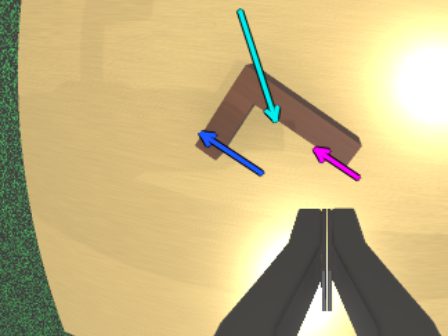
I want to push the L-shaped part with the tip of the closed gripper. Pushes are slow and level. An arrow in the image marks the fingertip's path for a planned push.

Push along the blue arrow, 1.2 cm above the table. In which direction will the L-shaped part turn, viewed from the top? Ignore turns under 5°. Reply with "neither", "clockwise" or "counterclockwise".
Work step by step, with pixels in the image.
The push goes from [261, 173] to [202, 134].
In the image, it goes mostly left.
The center of mass is at [272, 116].
The push's line passes below the center of mass.
Pushing left, below the center of mass, turns it clockwise.
Answer: clockwise
